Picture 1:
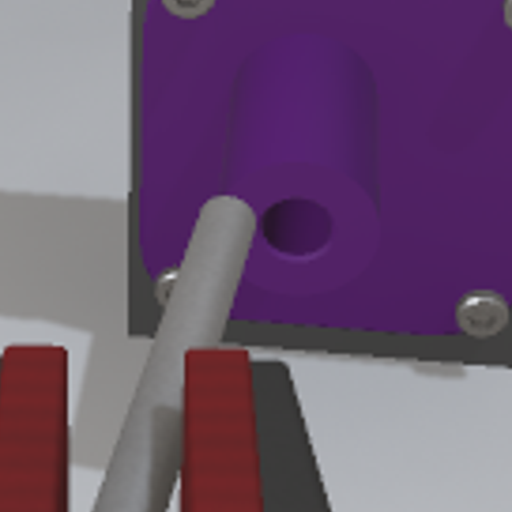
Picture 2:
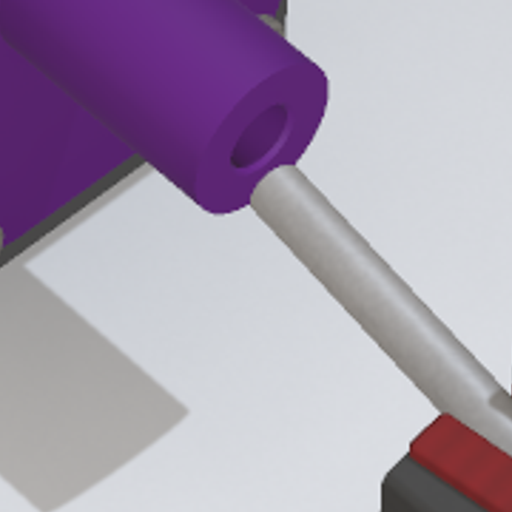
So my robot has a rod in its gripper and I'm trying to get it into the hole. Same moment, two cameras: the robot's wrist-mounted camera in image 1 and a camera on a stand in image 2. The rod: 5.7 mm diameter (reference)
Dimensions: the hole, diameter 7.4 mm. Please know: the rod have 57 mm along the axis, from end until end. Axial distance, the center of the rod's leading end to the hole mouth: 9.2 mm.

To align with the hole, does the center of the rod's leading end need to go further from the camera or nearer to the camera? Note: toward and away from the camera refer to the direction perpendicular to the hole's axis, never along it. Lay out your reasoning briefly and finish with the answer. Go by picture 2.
Picture 2: tip at (274, 188), hole at (262, 139)
Picture 1: tip at (228, 220), hole at (296, 230)
Let g be the gap along the axis, d the offset away from picture 2's camera, and s the offset downward in picture 2
s ≈ 2.8 mm
In picture 2 it looks 3.8 mm out along the axis: 0.89 g + 0.46 d = 3.8
In picture 1 it looks -6.9 mm across the axis (right is positive): 0.46 d - 0.89 s = -6.9
Solving: g = 9.2 mm, d = -9.6 mm
Answer: Further
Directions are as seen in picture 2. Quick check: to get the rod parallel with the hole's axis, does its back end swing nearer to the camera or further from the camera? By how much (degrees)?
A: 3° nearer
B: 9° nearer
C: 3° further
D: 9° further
C
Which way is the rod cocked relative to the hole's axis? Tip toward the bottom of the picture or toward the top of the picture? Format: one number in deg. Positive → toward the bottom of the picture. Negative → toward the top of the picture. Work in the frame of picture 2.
-6
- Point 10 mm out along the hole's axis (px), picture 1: (293, 286)
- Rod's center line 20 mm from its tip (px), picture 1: (187, 341)
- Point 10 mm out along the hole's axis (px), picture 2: (334, 199)
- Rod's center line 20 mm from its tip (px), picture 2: (404, 327)
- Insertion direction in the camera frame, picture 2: [-0.69, -0.60, 0.40]
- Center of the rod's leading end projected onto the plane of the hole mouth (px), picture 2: (207, 132)
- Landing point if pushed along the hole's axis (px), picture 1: (233, 170)
